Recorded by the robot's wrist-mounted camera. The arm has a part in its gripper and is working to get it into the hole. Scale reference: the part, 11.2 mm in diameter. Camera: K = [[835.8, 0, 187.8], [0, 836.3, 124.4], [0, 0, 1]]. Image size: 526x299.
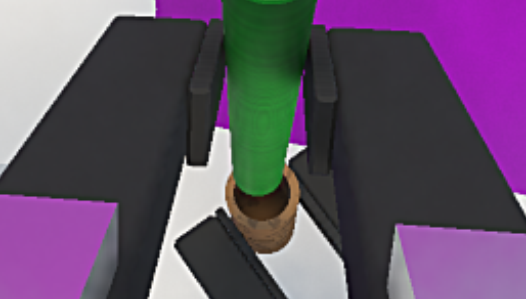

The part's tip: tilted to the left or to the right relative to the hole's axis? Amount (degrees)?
2.0° left
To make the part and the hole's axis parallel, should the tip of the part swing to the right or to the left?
Right
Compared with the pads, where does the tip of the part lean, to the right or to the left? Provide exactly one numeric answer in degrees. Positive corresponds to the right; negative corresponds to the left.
0.0
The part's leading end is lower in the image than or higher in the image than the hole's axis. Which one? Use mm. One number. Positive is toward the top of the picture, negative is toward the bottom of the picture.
+2.1
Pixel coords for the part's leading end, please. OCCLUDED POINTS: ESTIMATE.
(257, 170)
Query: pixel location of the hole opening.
(262, 192)
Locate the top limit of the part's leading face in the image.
(257, 146)
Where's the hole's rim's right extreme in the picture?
(290, 192)
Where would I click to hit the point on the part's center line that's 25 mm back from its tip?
(259, 141)
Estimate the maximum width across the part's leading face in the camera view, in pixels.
51
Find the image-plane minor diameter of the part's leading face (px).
49
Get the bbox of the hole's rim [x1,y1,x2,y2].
[233, 164, 290, 220]
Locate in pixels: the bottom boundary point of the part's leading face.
(258, 195)
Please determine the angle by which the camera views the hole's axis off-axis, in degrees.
10.5
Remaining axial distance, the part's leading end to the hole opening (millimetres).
Can't tell exactly when looking along the axis: about 11 to 32 mm. A side view would settle it.
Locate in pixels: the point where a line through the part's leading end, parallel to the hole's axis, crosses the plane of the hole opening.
(258, 183)
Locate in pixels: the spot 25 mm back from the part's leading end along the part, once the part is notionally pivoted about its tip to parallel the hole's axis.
(255, 143)
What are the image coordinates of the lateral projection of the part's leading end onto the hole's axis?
(261, 180)
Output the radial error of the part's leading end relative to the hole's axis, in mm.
2.3
